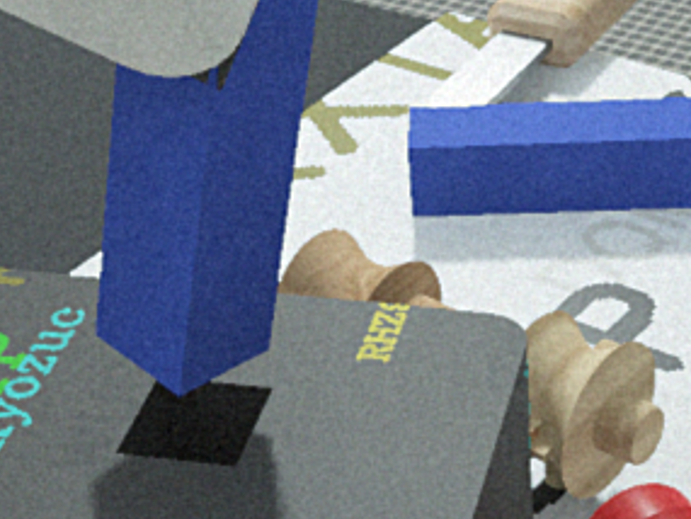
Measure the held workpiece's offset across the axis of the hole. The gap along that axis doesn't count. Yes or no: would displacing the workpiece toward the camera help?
Yes
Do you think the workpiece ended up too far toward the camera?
No
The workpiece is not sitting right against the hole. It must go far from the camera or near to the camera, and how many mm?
Near to the camera, by 3.7 mm.
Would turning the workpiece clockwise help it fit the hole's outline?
No.
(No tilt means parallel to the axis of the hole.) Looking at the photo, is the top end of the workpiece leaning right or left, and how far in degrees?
Right, 12°
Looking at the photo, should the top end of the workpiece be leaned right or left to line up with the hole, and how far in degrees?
Left, 12°
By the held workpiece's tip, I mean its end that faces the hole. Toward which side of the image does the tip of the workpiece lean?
Left
